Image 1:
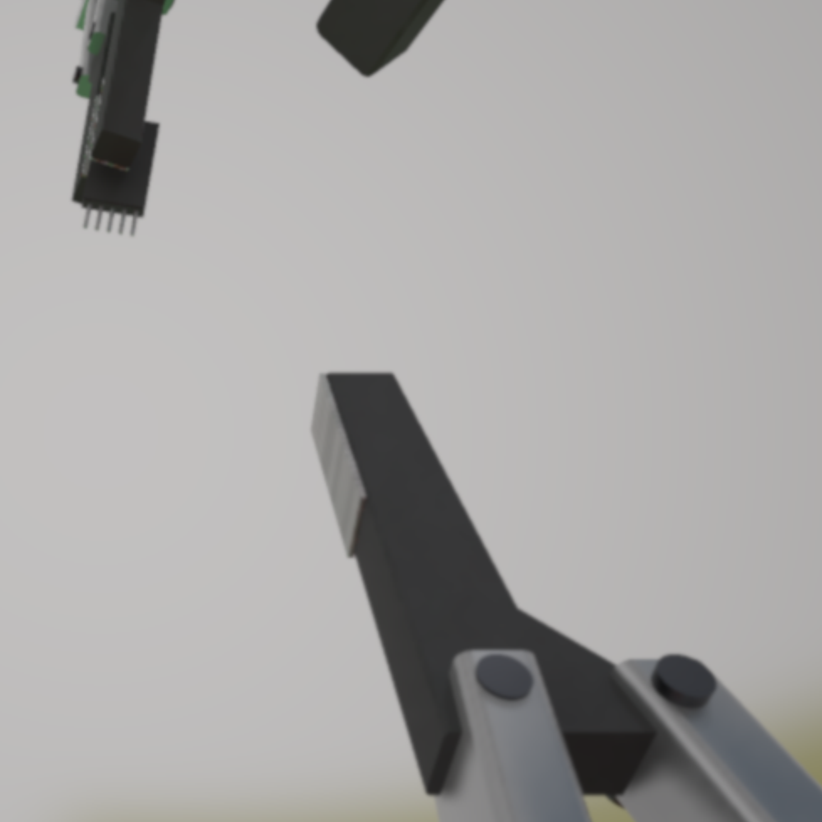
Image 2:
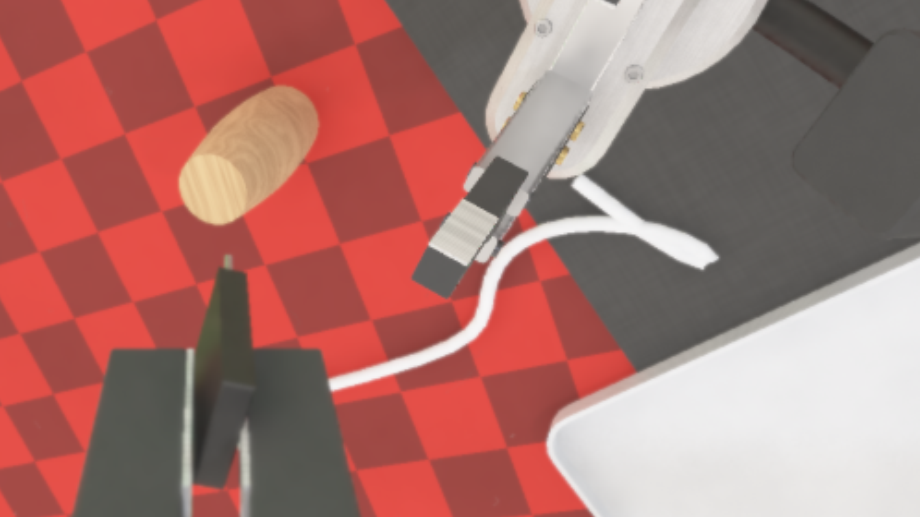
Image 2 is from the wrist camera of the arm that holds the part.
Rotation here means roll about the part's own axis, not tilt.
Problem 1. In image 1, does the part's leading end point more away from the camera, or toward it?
toward
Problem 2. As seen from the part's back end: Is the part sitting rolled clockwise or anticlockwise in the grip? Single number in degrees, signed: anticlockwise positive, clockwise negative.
-14
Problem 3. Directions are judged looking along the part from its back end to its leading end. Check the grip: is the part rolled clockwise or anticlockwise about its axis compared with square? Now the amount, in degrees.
clockwise, 14°
